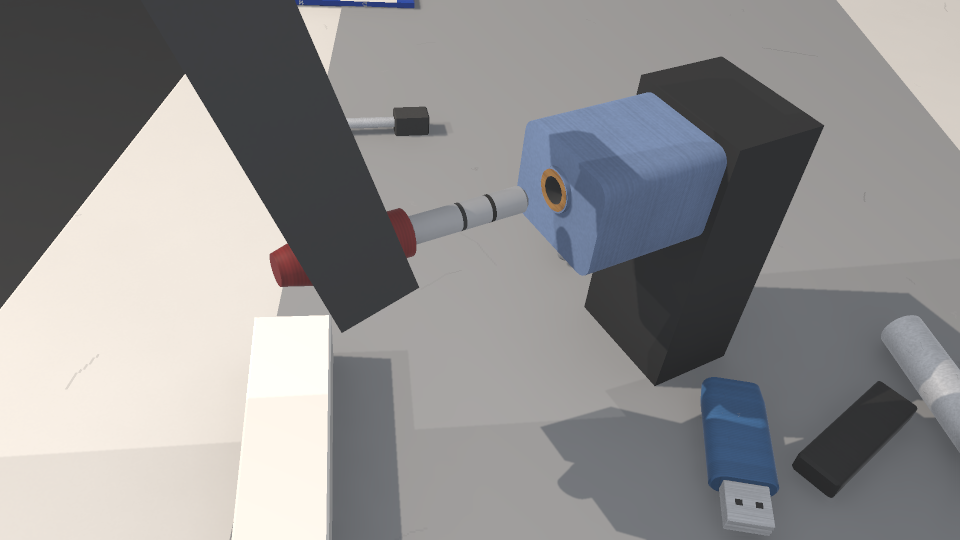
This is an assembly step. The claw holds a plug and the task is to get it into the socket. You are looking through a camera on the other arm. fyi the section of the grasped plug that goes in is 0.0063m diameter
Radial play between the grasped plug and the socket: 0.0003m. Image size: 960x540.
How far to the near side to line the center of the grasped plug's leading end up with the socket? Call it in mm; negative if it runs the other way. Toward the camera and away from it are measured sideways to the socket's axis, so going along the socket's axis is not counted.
0
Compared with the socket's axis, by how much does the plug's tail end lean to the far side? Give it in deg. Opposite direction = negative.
0
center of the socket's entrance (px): (553, 190)
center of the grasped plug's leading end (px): (523, 198)
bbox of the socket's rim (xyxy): [545, 175, 561, 204]
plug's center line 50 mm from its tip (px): (316, 258)
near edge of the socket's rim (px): (560, 188)
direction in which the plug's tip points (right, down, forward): [0.87, -0.28, 0.41]
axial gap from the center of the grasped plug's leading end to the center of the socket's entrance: 8 mm
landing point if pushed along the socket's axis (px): (552, 189)
